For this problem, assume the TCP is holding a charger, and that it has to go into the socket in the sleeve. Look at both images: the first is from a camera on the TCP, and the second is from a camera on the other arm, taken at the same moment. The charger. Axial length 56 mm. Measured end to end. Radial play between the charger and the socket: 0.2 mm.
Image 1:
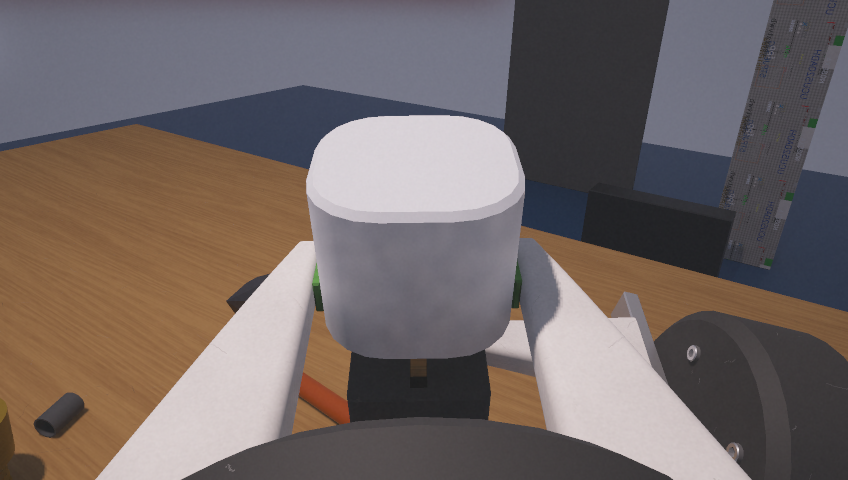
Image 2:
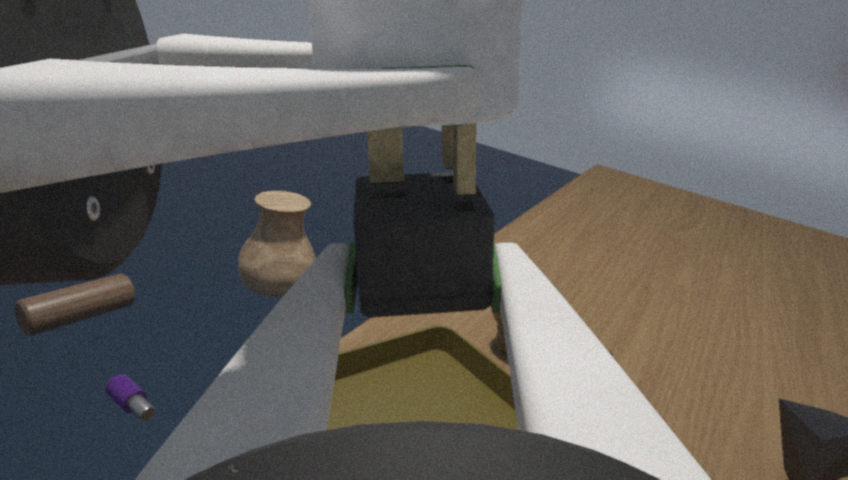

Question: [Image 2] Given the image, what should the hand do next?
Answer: It's lined up and straight, so slide it straight in.
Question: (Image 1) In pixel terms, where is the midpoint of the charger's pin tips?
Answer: (418, 344)
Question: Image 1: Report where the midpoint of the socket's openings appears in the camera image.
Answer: (418, 353)
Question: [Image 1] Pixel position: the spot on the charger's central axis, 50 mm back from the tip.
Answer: (415, 182)
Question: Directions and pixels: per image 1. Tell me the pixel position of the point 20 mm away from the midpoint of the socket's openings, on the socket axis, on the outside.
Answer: (417, 298)
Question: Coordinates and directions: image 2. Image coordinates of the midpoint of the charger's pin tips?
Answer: (418, 180)
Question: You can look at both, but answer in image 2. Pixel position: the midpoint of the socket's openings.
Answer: (418, 194)
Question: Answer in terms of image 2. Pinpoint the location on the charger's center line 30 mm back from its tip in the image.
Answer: (414, 49)
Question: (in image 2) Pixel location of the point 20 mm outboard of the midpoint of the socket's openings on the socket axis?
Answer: (416, 111)
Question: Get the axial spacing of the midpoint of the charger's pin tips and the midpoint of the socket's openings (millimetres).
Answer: 3.5 mm
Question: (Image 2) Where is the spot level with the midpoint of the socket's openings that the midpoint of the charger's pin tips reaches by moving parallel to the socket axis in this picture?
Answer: (418, 194)
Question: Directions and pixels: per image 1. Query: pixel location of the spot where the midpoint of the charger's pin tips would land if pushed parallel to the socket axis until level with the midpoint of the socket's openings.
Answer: (418, 353)
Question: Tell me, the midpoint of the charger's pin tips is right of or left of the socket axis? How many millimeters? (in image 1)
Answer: 0.0 mm
